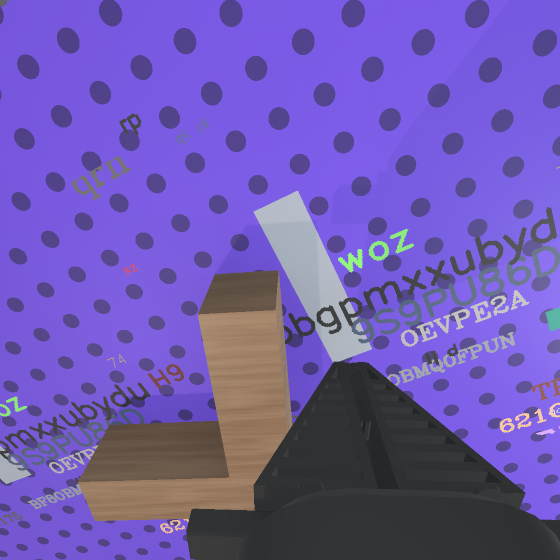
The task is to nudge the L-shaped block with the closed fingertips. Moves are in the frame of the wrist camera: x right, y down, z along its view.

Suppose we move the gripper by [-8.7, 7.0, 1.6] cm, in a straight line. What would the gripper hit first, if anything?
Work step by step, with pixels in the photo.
Path of the gripper's tip: [349, 370] to [123, 538]
Height above the table: 2.3 cm to 4.1 cm
After 2.1 cm, a finger hits the L-shaped block at [285, 420].
Answer: The L-shaped block
